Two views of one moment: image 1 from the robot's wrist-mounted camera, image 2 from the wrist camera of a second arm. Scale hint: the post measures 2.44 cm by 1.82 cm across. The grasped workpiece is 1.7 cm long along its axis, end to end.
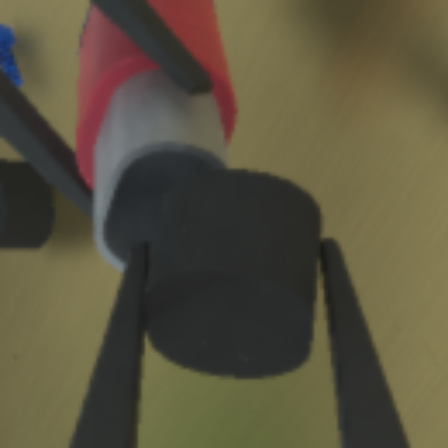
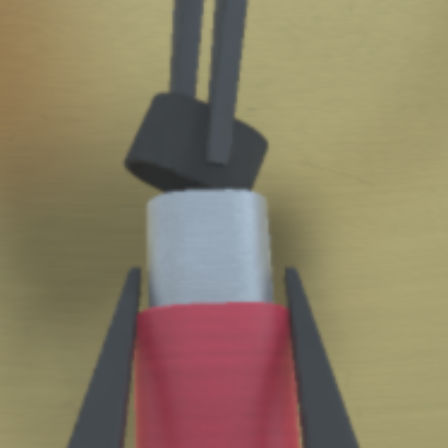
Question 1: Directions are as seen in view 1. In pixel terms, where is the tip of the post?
[163, 213]
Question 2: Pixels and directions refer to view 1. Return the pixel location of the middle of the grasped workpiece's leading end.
[242, 228]
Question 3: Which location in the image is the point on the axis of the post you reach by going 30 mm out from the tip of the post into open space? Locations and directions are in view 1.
[177, 344]
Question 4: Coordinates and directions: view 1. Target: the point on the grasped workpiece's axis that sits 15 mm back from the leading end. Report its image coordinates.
[229, 319]
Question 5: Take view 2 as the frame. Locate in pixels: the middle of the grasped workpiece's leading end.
[182, 189]
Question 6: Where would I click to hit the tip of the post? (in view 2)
[206, 205]
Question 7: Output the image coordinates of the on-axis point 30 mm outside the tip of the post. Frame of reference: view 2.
[201, 78]
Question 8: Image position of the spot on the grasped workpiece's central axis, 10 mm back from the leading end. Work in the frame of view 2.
[199, 149]
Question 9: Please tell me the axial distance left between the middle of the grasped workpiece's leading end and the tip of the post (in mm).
7 mm
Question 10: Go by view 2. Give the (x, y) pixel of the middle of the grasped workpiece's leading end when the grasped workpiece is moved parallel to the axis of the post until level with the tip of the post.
[183, 220]
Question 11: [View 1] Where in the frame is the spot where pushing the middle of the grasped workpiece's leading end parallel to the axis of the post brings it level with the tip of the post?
[236, 200]
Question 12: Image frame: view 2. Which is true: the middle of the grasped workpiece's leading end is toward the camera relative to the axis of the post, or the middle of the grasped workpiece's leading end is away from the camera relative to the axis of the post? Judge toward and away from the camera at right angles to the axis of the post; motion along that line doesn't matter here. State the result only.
away
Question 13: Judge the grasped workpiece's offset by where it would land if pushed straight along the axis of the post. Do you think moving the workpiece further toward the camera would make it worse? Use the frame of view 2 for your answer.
No
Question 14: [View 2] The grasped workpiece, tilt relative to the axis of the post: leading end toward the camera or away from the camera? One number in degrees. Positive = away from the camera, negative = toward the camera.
5
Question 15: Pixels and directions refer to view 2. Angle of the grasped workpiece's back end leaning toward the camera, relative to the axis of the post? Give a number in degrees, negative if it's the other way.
5
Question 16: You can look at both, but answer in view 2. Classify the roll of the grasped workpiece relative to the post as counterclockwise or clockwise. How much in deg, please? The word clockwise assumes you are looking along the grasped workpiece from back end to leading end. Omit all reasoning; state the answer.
counterclockwise, 20°
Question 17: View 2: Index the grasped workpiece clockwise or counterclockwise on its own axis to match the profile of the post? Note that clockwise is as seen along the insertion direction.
clockwise
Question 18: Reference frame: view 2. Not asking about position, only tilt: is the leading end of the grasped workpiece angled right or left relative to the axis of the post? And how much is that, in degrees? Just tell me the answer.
left, 24°
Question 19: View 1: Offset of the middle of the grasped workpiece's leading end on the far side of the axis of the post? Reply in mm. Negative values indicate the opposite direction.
0
